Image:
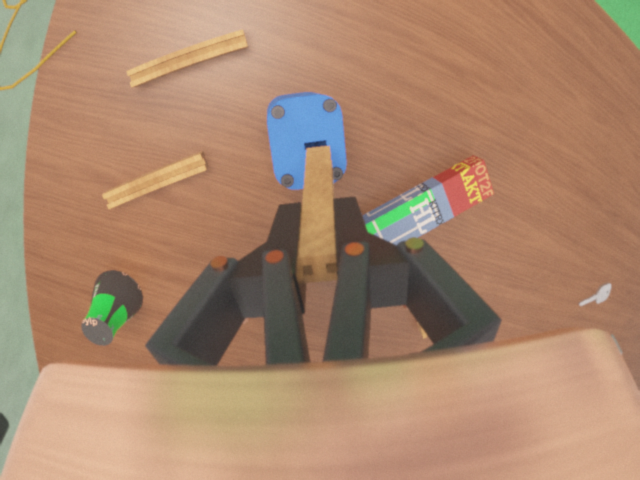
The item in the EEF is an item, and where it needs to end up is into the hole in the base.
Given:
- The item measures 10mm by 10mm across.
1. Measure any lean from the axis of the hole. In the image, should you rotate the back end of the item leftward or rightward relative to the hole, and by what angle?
Rightward, 7.8°

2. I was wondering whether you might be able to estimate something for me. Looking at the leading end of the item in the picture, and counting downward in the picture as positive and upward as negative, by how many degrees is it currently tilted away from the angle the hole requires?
-14.2°

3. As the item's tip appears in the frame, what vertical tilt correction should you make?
Tip tilted down

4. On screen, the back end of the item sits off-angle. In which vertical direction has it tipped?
Down
